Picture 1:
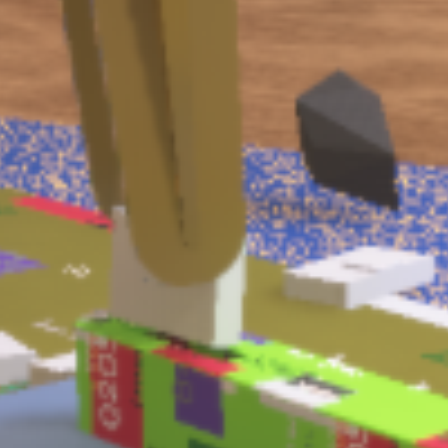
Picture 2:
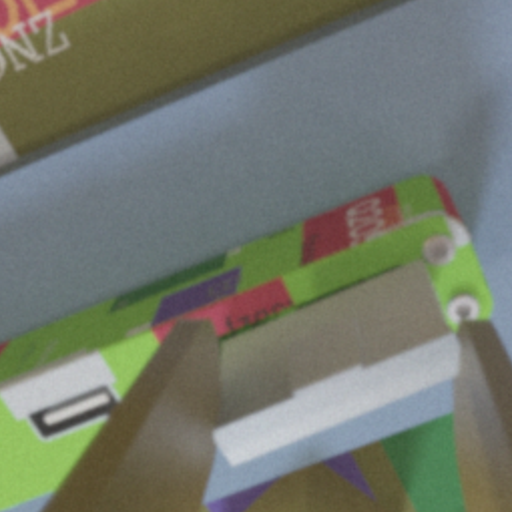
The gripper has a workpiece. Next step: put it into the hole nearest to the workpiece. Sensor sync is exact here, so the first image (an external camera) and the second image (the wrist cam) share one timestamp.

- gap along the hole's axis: 1.2 mm
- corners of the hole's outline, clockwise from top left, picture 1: [119, 326], [146, 320], [251, 355], [223, 362]
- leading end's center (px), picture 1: [172, 331]
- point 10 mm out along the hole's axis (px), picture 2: [307, 349]
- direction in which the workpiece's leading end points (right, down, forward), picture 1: [-0.06, 1.00, 0.08]
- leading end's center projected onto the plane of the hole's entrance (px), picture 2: [328, 311]
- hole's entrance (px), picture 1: [183, 340]
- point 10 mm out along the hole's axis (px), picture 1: [182, 293]
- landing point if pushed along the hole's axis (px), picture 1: [172, 337]

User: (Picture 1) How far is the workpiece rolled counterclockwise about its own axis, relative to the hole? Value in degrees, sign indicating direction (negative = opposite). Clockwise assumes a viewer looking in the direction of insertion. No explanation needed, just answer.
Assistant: 1.2

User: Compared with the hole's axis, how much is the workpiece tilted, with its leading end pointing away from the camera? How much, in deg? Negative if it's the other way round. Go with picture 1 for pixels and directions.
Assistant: -4.6
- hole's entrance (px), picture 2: [308, 320]
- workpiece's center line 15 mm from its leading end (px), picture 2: [335, 368]
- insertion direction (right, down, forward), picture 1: [0.03, 0.99, 0.16]

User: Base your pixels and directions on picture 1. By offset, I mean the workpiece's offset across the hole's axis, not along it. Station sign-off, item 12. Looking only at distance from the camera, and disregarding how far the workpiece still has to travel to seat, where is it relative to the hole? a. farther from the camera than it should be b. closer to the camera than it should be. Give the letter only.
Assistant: a

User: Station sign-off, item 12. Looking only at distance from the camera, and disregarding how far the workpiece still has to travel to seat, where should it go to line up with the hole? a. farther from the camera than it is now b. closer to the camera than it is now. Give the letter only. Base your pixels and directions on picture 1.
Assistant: b
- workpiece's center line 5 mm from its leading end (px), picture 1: [174, 307]

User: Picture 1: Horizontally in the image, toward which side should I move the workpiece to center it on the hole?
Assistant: The right.
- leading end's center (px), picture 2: [328, 315]

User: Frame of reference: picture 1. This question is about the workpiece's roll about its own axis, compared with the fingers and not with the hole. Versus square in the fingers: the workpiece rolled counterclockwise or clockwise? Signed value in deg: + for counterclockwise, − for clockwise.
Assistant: 23.0

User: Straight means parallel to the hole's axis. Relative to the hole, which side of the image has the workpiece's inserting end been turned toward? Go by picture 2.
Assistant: Left

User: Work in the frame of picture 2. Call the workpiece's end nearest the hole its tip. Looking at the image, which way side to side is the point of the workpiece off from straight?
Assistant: Left
